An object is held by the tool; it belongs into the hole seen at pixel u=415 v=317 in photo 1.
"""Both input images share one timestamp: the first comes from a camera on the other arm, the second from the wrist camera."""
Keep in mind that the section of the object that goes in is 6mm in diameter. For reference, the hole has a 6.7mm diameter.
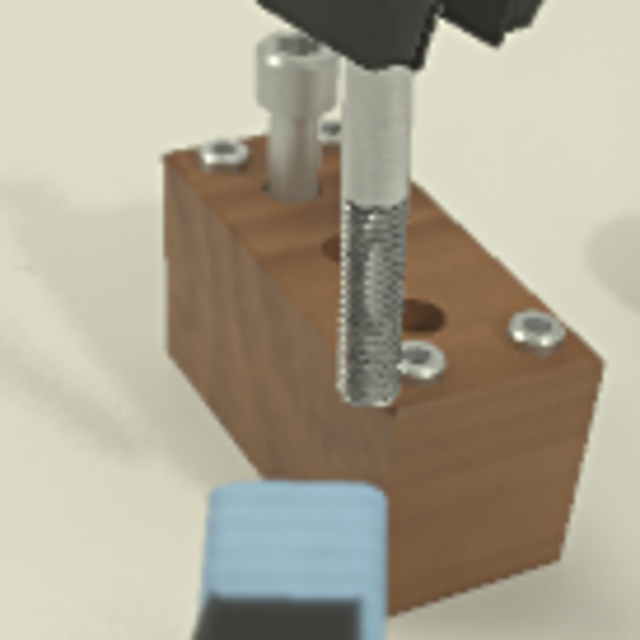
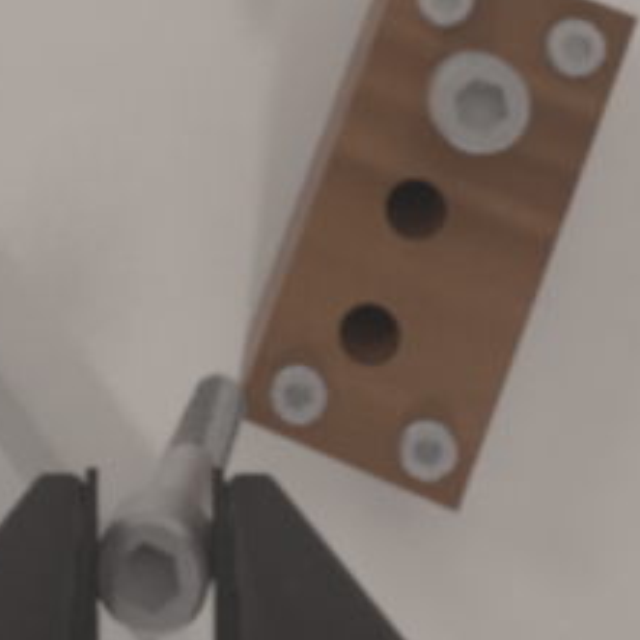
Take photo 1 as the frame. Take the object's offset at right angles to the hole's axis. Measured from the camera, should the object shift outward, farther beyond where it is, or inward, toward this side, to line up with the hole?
Outward
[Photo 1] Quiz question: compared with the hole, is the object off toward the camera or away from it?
Toward it
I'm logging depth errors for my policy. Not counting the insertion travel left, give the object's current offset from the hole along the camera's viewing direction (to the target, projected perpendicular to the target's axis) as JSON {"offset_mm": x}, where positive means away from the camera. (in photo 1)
{"offset_mm": -17.0}
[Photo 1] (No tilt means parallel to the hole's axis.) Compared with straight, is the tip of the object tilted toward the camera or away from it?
The tip is tilted 2.6° away from the camera.
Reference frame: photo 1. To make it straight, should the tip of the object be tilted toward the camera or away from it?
The tip should be tilted 2.6° toward the camera.
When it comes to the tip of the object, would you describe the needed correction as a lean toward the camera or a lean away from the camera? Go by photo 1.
Toward
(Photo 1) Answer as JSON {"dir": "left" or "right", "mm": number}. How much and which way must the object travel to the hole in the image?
{"dir": "right", "mm": 3.9}
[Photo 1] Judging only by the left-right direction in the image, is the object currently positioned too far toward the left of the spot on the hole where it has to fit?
Yes
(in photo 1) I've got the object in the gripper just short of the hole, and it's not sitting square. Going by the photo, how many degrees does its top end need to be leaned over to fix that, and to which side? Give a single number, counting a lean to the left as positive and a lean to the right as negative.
-2.9°
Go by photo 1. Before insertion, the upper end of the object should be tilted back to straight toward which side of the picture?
Right
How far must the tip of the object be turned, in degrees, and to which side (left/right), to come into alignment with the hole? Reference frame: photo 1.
2.9 degrees, left
